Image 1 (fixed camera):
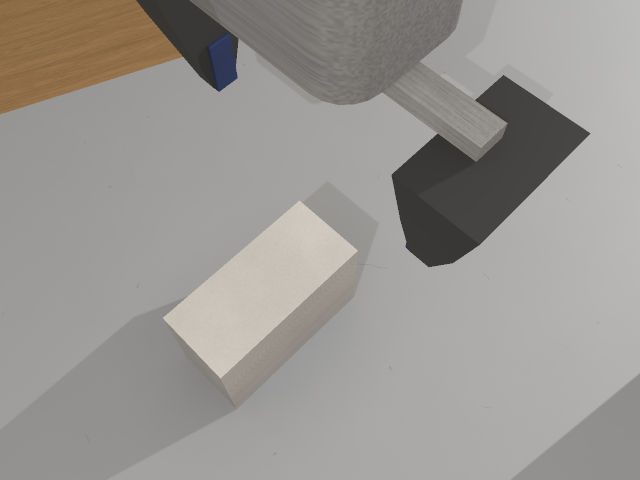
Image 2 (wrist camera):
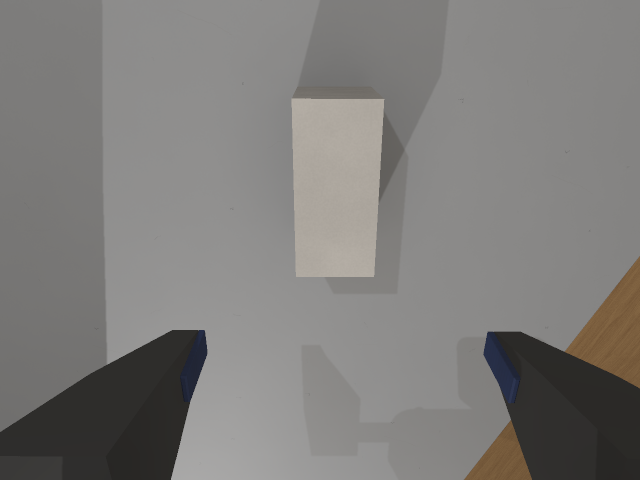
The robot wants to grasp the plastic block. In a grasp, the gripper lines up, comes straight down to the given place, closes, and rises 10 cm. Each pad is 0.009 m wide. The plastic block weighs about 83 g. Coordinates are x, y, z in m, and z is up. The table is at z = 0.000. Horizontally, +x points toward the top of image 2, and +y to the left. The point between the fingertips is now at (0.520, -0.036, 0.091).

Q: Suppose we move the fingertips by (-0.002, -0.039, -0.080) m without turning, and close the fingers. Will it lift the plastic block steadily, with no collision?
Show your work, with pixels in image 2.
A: Open fingertips: (330, 239) and (510, 240)
Their height above the table: 0.011 m
Way in: a finger hits the plastic block at (329, 264).
Answer: No.

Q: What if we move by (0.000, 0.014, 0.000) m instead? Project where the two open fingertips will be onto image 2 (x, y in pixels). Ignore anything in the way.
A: (160, 341) and (438, 342)

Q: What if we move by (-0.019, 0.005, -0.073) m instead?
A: (236, 278) and (415, 279)

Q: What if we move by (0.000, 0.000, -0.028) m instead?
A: (225, 292) and (458, 293)
